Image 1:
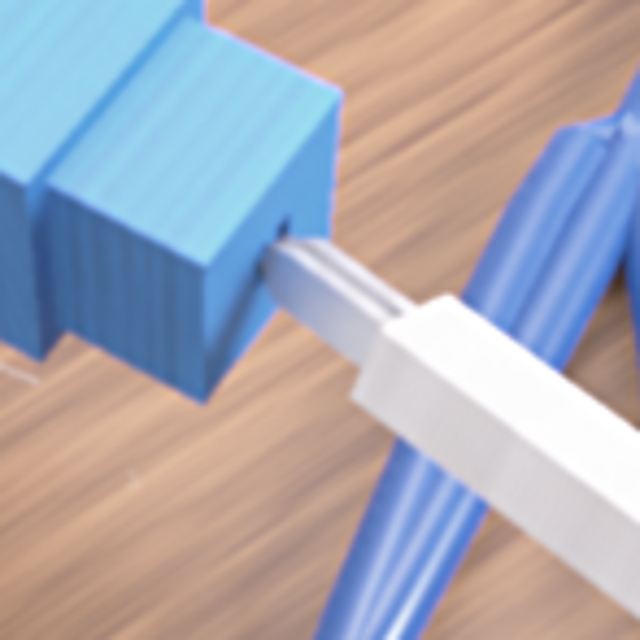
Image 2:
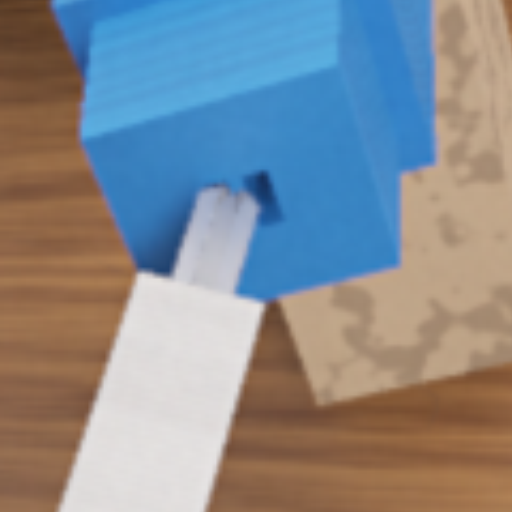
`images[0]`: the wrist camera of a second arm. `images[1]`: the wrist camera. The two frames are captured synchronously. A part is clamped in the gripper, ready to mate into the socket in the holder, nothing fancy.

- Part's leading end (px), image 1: (272, 251)
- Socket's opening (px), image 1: (271, 252)
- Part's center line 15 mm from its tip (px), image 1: (455, 387)
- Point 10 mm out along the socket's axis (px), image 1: (408, 323)
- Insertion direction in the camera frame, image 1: [-0.84, -0.45, 0.30]
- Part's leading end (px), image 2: (230, 198)
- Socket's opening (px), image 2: (243, 204)
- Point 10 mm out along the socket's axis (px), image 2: (238, 315)
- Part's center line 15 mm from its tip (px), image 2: (175, 375)
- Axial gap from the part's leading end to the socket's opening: 0.3 mm
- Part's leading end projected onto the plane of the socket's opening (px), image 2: (231, 194)
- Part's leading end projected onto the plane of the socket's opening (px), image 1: (268, 249)
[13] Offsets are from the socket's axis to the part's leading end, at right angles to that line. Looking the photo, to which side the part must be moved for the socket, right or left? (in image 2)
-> Right
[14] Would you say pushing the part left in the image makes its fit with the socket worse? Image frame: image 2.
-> Yes
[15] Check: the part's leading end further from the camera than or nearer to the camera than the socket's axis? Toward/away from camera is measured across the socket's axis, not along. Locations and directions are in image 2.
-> Nearer
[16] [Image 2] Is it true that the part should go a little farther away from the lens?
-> Yes
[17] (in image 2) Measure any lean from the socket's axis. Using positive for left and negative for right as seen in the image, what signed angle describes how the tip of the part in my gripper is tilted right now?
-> -10°
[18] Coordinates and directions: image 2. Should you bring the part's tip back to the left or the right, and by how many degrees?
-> The left, 10°
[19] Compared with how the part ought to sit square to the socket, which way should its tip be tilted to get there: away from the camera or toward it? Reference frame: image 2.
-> Away from the camera
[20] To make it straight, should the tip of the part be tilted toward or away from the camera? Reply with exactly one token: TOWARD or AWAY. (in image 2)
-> AWAY
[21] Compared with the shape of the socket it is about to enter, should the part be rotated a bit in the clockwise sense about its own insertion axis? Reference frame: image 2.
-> No
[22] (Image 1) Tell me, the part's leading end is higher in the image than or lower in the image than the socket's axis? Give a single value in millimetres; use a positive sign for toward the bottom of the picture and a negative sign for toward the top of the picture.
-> -0.1
